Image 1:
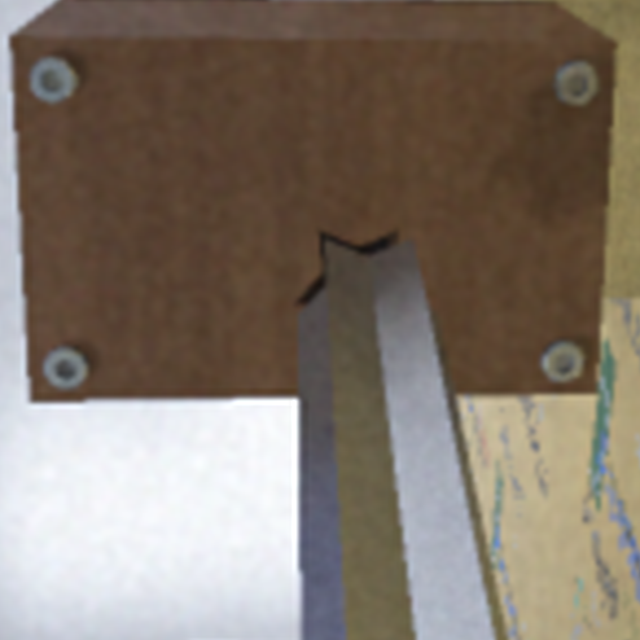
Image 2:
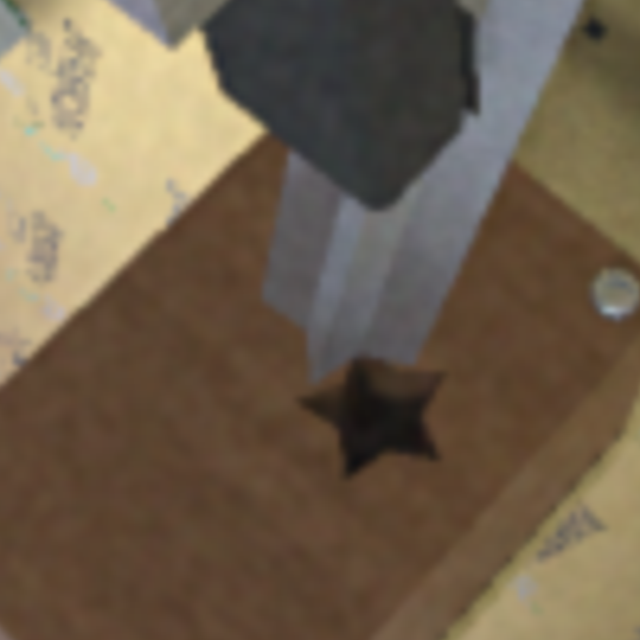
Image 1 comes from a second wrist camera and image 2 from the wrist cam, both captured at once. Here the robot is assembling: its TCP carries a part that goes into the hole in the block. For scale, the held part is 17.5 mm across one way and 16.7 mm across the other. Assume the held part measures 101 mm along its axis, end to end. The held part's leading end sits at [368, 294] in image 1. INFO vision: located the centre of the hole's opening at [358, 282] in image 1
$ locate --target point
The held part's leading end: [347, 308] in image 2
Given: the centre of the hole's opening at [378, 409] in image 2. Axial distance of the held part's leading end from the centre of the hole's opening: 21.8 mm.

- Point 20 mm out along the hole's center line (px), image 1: [366, 329]
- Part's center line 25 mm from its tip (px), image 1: [379, 389]
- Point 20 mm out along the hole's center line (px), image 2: [383, 346]
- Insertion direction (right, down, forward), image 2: [-0.11, 0.42, 0.90]
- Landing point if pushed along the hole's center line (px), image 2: [345, 379]
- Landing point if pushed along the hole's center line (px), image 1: [359, 247]
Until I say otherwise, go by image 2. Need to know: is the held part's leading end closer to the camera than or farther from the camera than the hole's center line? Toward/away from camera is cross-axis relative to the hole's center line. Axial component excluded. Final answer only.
Farther
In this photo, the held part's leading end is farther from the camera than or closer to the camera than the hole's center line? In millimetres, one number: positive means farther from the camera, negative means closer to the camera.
3.3
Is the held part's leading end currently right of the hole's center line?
No
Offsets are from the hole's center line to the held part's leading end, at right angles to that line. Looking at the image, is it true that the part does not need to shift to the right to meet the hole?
No
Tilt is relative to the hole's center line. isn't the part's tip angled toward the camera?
no
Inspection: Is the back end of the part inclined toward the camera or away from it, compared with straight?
The back end is inclined 4.4° toward the camera.
